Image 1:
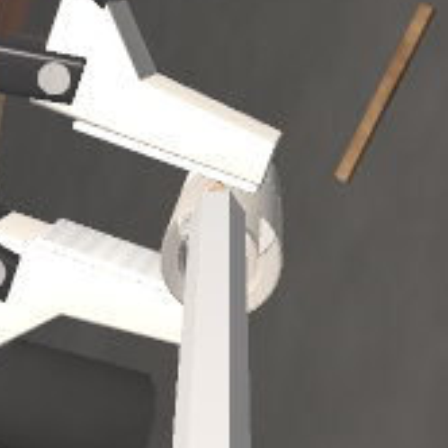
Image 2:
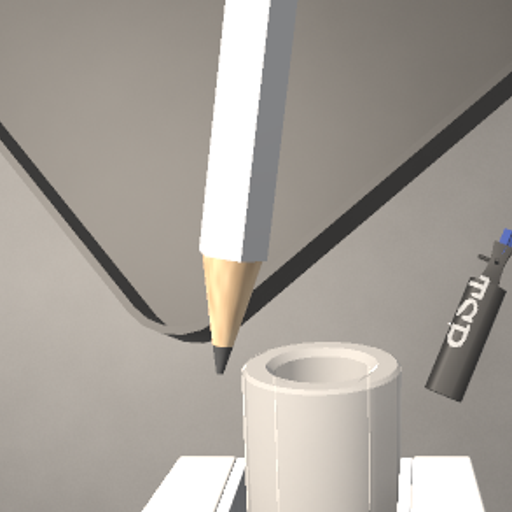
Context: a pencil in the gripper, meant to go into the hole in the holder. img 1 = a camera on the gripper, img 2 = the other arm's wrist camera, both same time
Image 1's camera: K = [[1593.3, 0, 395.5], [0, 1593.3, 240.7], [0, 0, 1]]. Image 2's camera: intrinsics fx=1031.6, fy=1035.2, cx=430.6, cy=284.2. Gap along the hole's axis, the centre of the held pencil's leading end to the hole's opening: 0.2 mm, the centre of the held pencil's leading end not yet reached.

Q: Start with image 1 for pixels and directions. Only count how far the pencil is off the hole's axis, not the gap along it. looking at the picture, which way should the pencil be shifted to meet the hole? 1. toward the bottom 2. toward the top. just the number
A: 1

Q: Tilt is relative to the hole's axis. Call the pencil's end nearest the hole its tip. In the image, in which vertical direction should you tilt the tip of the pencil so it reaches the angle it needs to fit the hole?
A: Down

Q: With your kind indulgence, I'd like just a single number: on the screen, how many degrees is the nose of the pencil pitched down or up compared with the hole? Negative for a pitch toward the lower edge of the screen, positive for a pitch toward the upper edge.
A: +9°

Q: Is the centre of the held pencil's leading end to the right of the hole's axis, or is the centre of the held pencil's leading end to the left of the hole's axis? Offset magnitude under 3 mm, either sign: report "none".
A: none

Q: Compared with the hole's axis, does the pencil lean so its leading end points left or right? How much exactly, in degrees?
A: left, 2 deg

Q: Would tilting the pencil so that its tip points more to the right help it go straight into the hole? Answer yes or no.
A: yes
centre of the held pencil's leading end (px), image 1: [218, 184]
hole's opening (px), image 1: [220, 261]
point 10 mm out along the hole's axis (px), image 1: [218, 276]
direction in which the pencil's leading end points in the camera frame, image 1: [-0.10, -0.34, 0.94]
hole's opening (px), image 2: [322, 364]
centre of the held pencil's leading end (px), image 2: [219, 373]
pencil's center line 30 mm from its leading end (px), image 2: [252, 76]
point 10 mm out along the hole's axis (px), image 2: [320, 271]
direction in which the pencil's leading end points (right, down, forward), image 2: [-0.14, 0.98, 0.16]
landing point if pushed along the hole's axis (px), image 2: [219, 375]
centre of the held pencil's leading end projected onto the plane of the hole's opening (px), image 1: [218, 184]

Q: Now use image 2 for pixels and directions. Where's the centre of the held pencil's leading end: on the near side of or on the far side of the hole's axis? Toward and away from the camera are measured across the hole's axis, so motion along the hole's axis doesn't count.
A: near side

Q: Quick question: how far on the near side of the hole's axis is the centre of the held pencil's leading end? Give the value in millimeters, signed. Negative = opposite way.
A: 2.2
